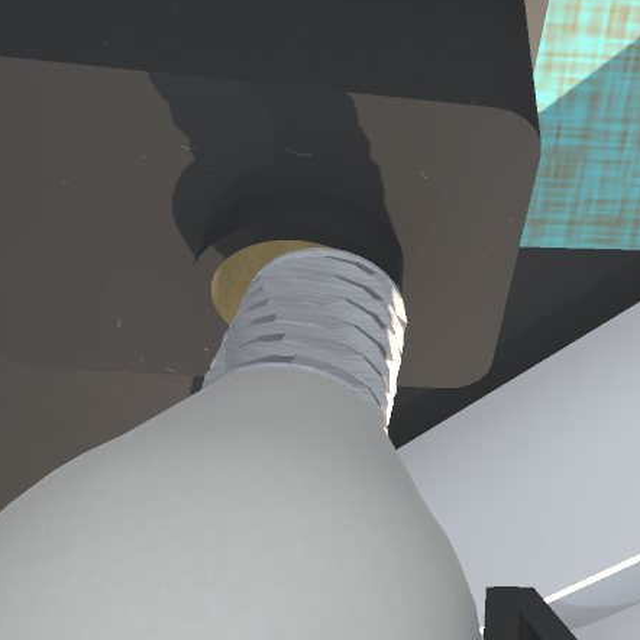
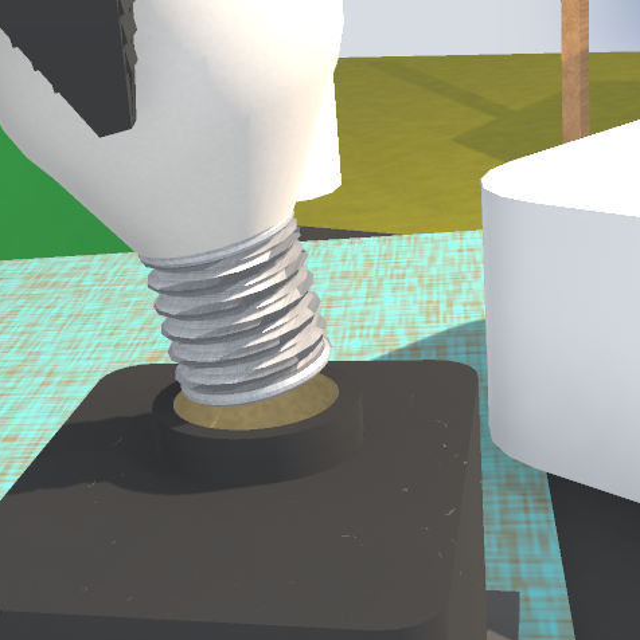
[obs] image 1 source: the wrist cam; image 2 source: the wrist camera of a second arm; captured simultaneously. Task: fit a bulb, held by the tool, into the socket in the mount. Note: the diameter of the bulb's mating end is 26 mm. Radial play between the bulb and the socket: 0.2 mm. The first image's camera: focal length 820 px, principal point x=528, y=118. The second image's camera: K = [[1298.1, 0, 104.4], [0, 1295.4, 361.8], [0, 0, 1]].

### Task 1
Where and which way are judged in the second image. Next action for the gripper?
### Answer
Swing the bulb's rear end 9.8° right and 2.2° away from the camera, pivoting on its leading end. Move the bulb 0.6 mm left and 5.1 mm toward the camera. Then push it straight in.

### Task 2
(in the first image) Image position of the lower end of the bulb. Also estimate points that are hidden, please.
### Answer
x=327, y=308

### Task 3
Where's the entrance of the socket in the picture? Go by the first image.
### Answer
x=296, y=298

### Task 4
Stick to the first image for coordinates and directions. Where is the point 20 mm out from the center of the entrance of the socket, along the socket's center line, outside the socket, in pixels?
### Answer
x=273, y=408

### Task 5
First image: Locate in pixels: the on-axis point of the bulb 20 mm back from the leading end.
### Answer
x=297, y=406

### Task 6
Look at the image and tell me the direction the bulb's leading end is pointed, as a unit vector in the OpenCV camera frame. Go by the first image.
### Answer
[-0.01, -0.46, 0.89]

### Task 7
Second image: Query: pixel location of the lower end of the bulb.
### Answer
x=256, y=372

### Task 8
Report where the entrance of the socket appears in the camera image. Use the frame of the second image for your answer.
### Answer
x=255, y=396

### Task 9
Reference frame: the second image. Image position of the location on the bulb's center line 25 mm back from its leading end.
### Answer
x=215, y=230

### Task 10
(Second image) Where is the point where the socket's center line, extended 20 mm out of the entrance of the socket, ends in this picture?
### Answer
x=243, y=277

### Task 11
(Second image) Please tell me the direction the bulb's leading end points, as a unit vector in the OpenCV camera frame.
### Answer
[0.30, 0.89, 0.35]

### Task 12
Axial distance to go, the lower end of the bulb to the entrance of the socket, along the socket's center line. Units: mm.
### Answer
2.2 mm

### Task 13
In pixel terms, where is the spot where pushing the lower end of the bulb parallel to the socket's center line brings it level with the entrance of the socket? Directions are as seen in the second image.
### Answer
x=257, y=384

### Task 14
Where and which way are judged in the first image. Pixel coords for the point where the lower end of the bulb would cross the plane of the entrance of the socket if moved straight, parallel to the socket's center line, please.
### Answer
x=329, y=298
